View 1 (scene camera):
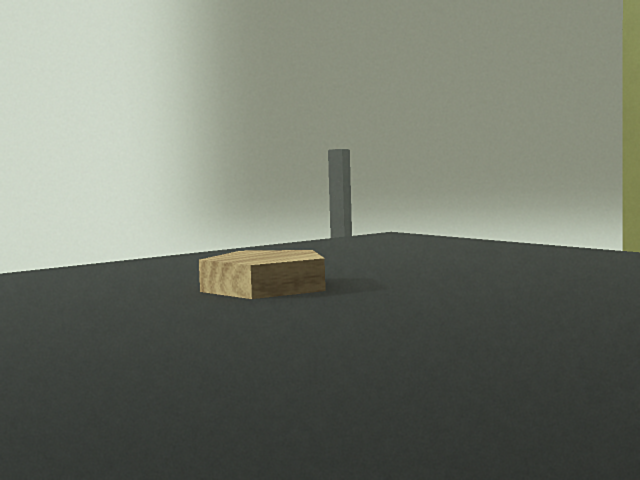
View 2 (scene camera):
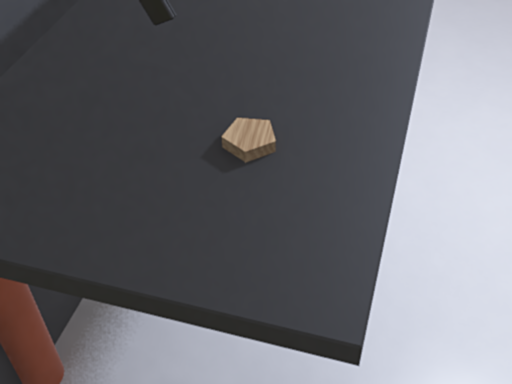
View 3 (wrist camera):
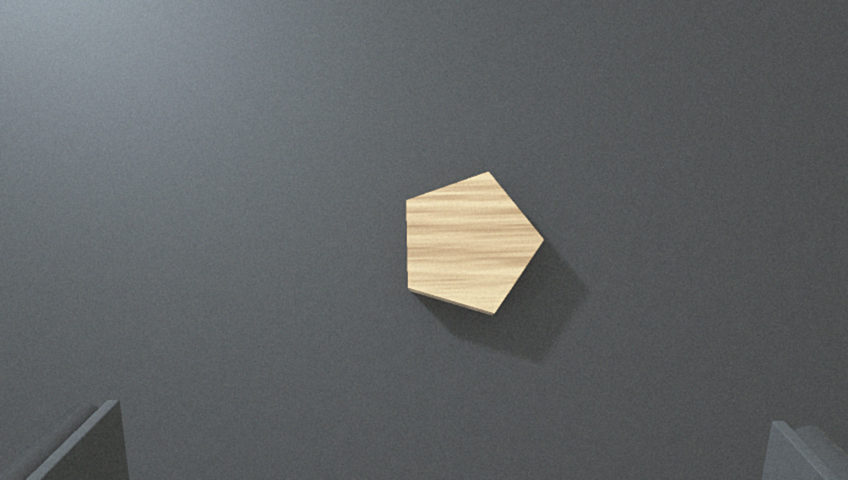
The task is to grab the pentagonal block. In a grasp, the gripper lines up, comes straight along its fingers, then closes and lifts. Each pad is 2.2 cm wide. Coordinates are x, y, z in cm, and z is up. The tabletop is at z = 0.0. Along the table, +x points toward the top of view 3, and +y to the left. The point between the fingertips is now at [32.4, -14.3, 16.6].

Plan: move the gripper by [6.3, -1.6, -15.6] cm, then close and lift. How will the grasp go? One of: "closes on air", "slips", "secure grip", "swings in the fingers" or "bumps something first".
secure grip
